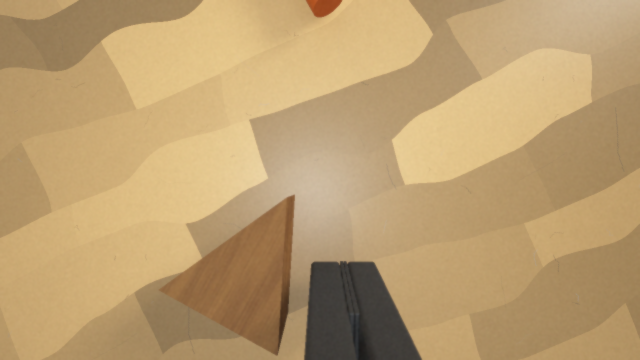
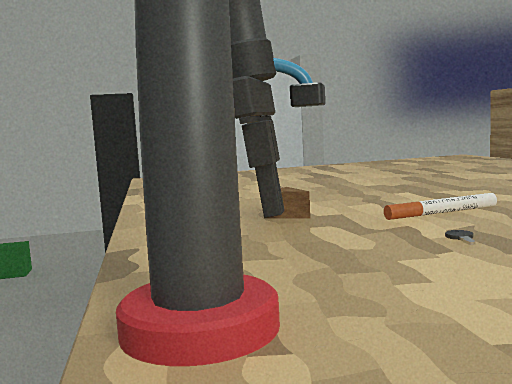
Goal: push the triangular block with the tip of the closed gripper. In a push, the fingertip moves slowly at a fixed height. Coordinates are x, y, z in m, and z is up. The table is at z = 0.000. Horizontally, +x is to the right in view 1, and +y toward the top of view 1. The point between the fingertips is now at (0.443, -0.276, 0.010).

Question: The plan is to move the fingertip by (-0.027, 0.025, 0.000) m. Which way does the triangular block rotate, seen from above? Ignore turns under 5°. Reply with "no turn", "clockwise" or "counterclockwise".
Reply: counterclockwise

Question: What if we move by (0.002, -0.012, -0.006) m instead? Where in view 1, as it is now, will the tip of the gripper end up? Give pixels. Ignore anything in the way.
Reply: (346, 305)

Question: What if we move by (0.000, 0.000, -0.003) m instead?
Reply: (342, 280)
